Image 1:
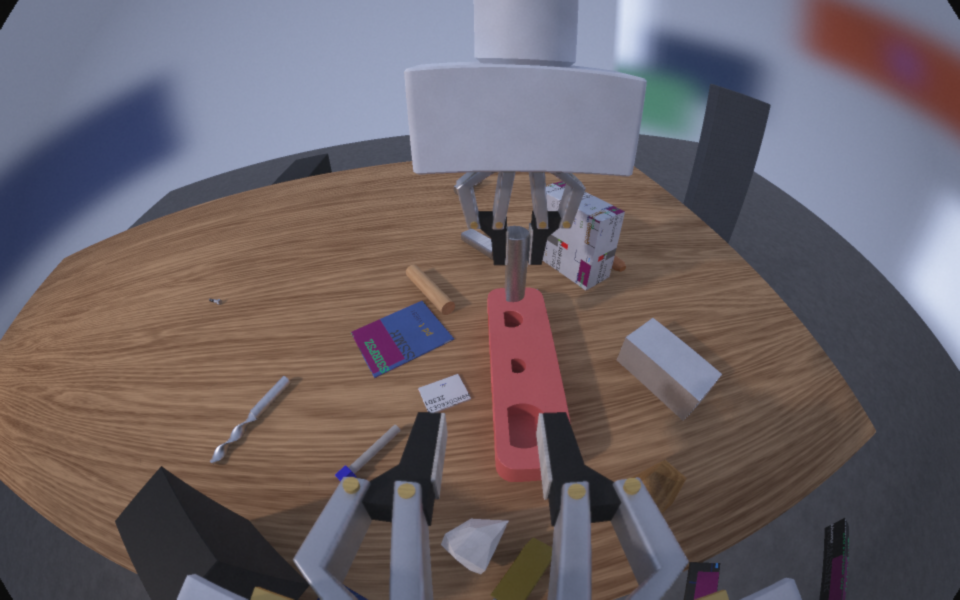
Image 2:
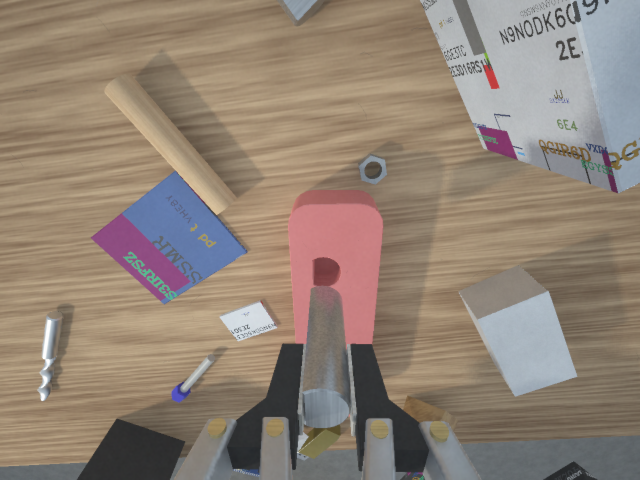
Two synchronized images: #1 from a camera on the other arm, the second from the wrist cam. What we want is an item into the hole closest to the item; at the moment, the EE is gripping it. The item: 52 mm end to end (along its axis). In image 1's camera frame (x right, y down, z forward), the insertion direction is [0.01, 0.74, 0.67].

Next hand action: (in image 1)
It's lined up and straight, so push it straight in.

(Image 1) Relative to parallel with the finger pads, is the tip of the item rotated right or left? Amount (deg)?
0 degrees

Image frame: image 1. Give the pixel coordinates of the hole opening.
[511, 318]

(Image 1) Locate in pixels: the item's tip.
[512, 294]

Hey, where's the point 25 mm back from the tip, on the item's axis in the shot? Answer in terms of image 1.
[513, 266]

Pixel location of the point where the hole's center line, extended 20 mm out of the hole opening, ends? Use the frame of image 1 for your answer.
[512, 299]

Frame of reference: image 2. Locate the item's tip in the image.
[322, 301]

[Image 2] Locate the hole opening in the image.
[323, 272]

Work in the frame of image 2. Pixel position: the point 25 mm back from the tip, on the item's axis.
[321, 342]

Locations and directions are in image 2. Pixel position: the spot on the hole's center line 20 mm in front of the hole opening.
[323, 295]

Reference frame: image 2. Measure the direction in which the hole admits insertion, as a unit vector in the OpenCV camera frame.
[0.02, -0.46, 0.89]

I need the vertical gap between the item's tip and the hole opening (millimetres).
24.5

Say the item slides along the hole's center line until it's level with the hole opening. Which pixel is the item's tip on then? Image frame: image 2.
[323, 272]

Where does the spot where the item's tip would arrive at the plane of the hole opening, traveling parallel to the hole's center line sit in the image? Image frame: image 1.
[510, 318]
